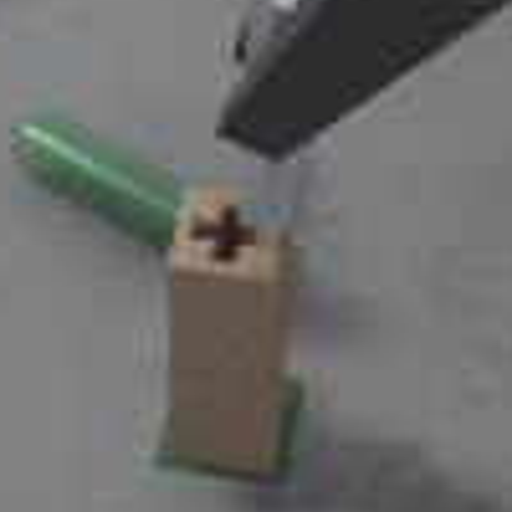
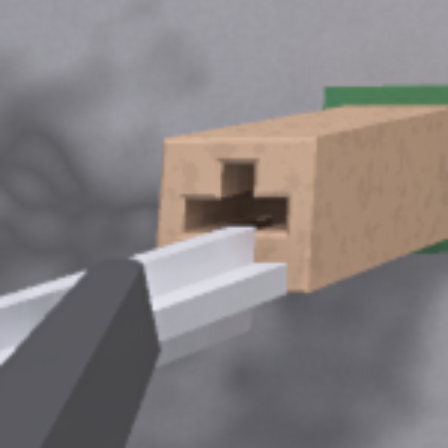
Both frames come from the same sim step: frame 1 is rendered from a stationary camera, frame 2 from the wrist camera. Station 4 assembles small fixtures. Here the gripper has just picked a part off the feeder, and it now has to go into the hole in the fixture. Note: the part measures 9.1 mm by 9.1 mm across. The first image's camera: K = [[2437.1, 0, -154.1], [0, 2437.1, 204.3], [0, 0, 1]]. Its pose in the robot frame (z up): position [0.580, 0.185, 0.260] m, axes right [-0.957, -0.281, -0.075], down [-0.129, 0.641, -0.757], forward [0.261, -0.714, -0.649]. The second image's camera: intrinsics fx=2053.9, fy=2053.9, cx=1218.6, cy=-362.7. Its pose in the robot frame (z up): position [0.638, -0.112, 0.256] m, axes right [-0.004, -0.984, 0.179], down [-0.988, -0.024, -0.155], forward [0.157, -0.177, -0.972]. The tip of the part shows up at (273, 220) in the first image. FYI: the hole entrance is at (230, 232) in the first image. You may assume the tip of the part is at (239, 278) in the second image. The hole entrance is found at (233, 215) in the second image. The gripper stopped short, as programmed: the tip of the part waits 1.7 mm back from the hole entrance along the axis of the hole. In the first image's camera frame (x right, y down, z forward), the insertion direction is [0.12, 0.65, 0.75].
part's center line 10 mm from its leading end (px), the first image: (276, 176)
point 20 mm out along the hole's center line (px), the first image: (230, 129)
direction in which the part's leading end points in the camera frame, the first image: [0.10, 0.56, 0.82]
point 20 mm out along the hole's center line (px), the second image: (128, 244)
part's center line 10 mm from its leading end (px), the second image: (176, 300)
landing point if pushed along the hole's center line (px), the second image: (247, 275)
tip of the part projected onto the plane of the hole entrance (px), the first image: (273, 228)
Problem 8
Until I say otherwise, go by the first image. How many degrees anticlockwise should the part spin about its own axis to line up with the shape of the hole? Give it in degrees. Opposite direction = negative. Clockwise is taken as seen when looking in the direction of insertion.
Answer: 0
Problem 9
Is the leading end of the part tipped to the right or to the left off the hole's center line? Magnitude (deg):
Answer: left, 1 degree
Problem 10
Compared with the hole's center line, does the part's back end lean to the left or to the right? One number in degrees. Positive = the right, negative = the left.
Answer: 1
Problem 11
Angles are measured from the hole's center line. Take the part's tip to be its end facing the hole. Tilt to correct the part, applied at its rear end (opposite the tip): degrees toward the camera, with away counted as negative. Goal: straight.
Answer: -7°
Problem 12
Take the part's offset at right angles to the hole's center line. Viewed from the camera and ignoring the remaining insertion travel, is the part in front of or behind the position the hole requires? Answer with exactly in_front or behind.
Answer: behind
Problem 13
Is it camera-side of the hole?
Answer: No.
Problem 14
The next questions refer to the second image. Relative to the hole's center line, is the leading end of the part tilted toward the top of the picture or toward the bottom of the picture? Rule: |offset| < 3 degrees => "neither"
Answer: neither
